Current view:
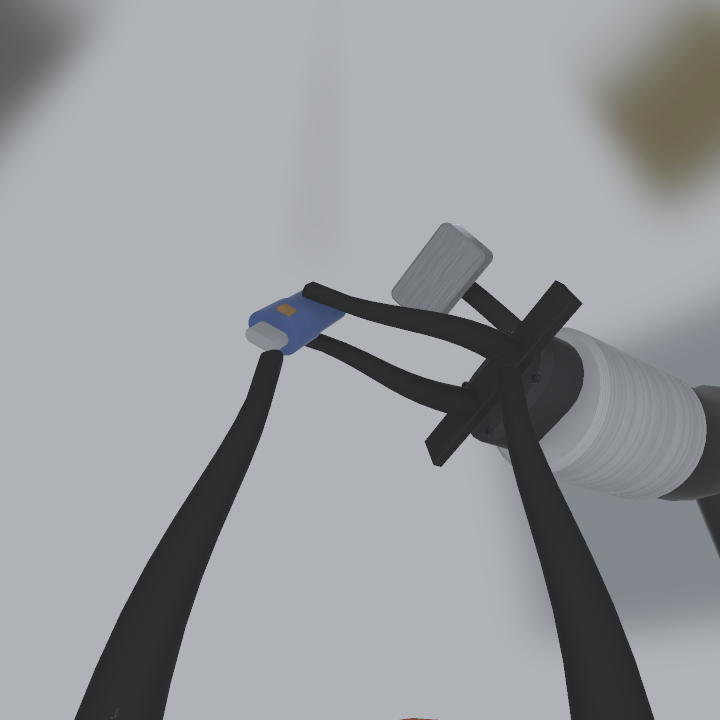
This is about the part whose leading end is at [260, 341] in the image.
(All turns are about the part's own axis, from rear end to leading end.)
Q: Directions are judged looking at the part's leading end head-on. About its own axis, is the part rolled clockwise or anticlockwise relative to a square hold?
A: Anticlockwise

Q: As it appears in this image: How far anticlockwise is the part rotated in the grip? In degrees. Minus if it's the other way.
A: 10.2

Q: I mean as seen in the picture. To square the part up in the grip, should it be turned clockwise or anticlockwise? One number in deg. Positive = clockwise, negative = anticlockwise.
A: 10.2

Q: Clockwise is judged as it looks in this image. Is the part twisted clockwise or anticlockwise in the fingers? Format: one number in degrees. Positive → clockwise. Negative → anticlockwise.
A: -10.2

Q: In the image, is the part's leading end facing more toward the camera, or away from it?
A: Toward
